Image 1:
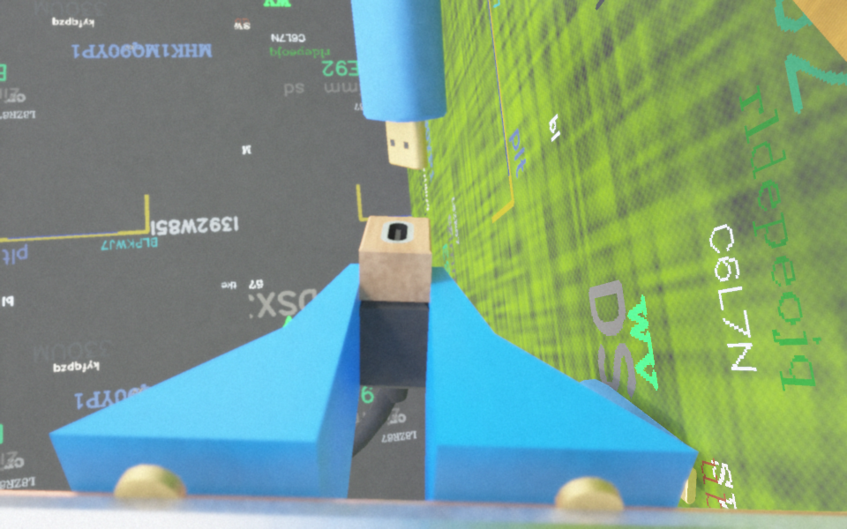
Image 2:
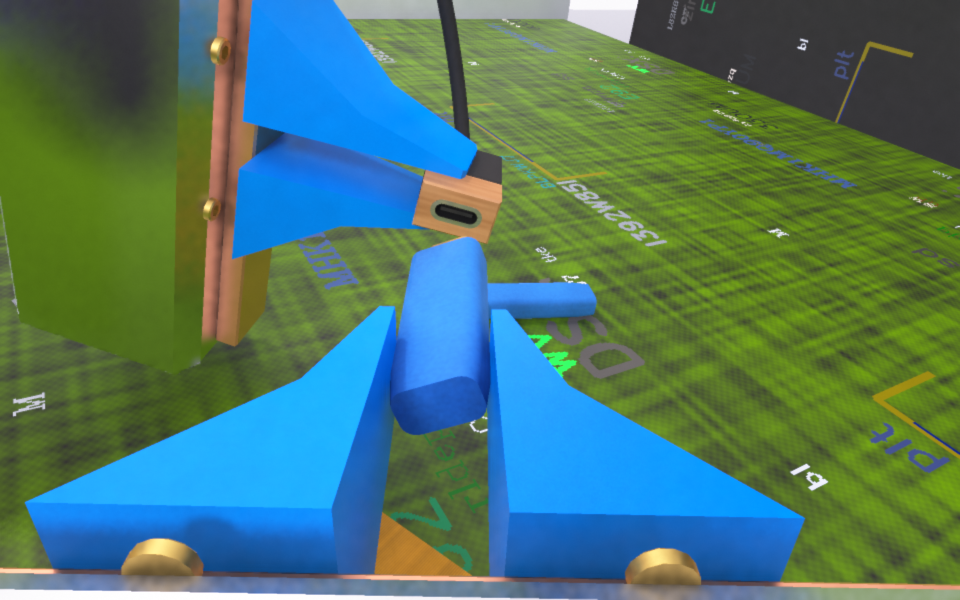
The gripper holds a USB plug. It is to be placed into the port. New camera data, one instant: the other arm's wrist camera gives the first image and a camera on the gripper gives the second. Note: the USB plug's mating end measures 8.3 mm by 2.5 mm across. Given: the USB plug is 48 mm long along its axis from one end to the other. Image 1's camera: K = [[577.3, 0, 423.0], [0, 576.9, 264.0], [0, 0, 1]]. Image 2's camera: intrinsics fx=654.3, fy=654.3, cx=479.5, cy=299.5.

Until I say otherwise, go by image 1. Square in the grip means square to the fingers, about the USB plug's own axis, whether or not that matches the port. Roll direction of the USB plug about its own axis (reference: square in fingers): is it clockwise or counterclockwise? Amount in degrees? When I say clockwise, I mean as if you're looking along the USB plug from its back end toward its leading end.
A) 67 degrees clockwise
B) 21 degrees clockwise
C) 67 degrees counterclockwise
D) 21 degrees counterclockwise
D
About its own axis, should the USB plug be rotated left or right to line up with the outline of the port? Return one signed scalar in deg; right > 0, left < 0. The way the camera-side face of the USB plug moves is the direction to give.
-35
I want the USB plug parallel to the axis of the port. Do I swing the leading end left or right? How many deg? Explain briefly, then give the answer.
Leading end at (408,165)
20 mm back along its center line: (396,18)
If it were straight, that would be at (412,18)
The difference has a component of 16.0 px left
At about 7.43 px/mm, that's 16.0 / 7.43 = 2.2 mm
Its back end leans asin(2.2 / 20) = 6° that way, so its leading end points right
So: Left, 6 degrees
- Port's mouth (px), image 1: (397,231)
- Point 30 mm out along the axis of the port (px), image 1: (402,21)
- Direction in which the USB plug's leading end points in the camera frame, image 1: [0.07, 0.93, 0.36]
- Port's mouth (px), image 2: (456,214)
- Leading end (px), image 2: (450,245)
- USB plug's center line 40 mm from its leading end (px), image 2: (441,368)
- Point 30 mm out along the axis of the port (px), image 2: (445,299)
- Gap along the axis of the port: 10.4 mm
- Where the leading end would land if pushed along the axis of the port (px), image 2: (454,219)
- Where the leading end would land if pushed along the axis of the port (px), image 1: (406,232)
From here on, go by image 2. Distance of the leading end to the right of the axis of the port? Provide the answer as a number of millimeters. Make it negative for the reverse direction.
-0.3
